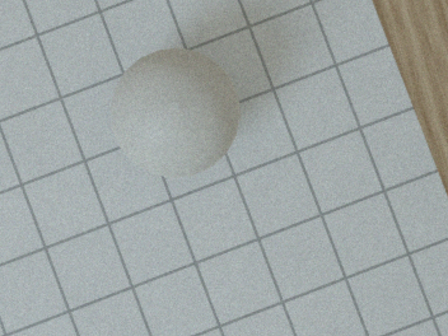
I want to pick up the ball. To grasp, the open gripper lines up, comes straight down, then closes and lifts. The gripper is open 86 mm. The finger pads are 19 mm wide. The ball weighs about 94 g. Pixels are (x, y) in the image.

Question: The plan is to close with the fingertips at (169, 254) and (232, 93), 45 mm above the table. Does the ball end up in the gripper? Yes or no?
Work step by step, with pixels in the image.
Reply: Way in: a finger hits the ball at (215, 84).
Answer: No
